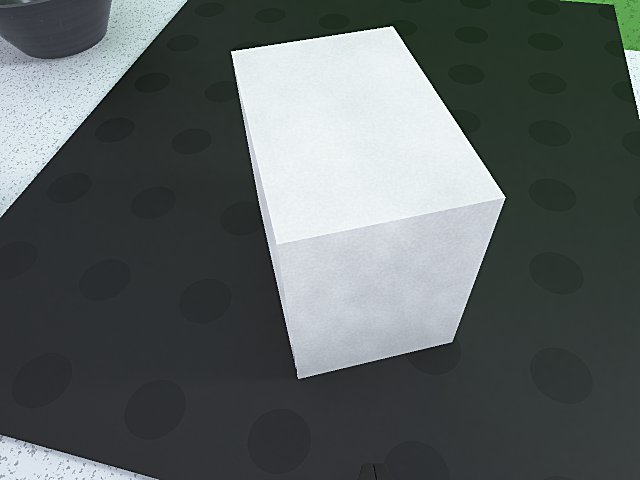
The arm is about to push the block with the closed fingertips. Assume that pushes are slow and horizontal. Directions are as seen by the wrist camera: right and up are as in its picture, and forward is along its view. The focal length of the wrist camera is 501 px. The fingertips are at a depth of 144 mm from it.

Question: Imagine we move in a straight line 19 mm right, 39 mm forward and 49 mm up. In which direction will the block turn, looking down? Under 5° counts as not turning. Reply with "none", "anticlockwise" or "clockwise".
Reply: anticlockwise

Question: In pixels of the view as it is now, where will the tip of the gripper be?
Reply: (414, 287)

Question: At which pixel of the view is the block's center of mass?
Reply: (345, 202)

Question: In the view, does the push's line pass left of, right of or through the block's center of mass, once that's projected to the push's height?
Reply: Right of it
